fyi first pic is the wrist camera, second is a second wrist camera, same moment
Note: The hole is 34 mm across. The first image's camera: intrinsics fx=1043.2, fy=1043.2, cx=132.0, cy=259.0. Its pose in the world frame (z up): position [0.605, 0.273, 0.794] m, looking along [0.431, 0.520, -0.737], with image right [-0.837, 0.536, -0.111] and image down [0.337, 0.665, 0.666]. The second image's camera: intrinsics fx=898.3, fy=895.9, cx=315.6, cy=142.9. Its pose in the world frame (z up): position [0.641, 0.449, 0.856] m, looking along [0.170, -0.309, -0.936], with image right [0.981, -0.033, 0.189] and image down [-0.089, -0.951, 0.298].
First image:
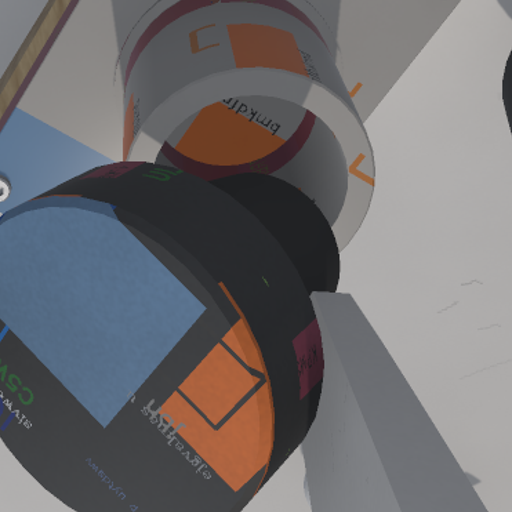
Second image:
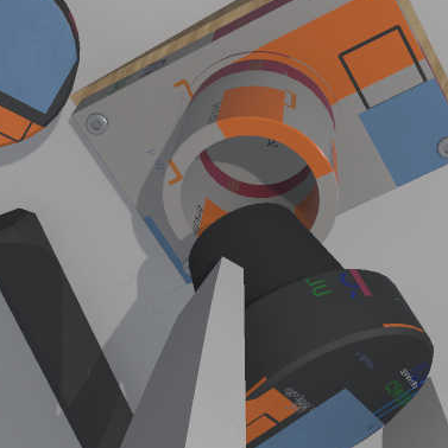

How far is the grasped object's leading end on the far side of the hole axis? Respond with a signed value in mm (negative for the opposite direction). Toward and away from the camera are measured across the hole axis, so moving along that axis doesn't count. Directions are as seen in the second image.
0
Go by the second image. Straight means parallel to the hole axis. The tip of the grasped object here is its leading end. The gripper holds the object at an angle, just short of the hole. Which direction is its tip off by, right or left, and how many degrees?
Left, 29 degrees
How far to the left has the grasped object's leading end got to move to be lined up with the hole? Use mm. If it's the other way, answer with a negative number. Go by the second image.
0
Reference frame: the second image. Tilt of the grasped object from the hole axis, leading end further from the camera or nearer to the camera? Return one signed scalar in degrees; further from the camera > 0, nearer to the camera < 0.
-19
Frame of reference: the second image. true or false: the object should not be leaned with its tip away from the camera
false
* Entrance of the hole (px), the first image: [248, 187]
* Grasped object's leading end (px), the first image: [261, 253]
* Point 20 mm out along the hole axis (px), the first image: [261, 247]
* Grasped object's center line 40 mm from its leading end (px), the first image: [113, 366]
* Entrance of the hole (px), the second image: [250, 199]
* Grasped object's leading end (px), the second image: [243, 244]
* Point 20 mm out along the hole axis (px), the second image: [244, 240]
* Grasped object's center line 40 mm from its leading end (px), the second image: [322, 393]
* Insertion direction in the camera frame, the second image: [0.00, -0.40, 0.92]
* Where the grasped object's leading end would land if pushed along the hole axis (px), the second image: [250, 199]
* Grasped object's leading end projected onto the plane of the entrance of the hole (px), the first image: [248, 187]
